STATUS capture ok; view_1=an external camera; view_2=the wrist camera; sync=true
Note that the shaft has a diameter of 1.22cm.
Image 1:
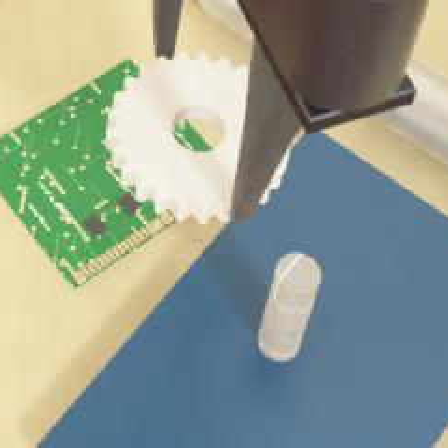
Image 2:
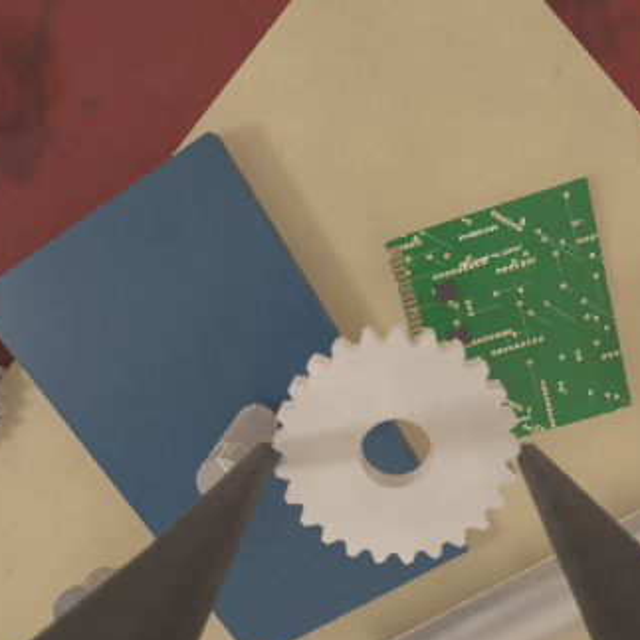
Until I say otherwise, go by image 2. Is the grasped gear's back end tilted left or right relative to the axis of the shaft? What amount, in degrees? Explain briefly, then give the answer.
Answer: Leading end at (396, 442)
10 mm back along its center line: (395, 457)
If it were straight, that would be at (395, 457)
The difference has a component of 0.0 px right
At about 4.8 px/mm, that's 0.0 / 4.8 = 0.0 mm
Its back end leans asin(0.0 / 10) = 0° that way
Answer: 0°
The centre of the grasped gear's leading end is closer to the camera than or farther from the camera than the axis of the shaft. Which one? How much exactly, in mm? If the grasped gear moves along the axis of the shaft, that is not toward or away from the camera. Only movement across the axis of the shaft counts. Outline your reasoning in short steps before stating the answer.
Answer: Image 2: leading end at (396, 442), shaft at (221, 482)
Image 1: leading end at (196, 142), shaft at (298, 273)
Let g be the gap along the axis, d the offset away from image 2's camera, and s the offset to the right in image 2
s ≈ 34.7 mm
In image 2 it looks -26.4 mm out along the axis: 0.43 g + 0.88 d - 0.2 s = -26.4
In image 1 it looks -37.3 mm across the axis (right is positive): 0.94 d - 0.35 s = -37.3
Solving: g = 9.5 mm, d = -26.8 mm
Answer: 26.8 mm closer
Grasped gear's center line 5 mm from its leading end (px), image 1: (197, 133)
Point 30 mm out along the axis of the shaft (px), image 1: (313, 223)
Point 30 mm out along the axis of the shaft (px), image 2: (188, 536)
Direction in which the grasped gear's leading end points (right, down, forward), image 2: [0.02, -0.36, 0.93]
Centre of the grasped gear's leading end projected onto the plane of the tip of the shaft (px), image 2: (396, 428)
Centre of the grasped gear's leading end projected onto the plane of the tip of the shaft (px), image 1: (193, 159)
